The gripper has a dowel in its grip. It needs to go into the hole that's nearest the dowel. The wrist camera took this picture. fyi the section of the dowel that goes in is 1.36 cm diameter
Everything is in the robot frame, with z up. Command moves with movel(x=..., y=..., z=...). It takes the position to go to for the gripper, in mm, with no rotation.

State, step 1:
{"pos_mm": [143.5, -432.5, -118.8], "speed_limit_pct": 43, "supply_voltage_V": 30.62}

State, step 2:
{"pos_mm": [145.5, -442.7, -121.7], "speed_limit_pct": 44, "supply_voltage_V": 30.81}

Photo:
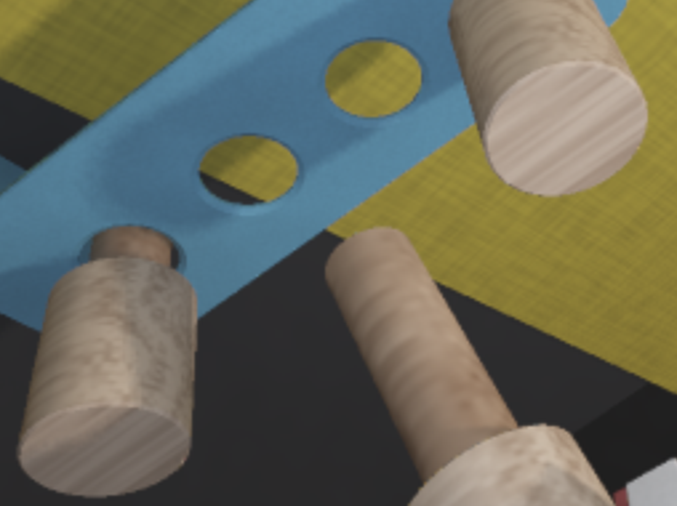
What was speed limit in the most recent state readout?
44%

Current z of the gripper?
-121.7 mm

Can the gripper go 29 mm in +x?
movel(x=174.5, y=-442.7, z=-121.7)
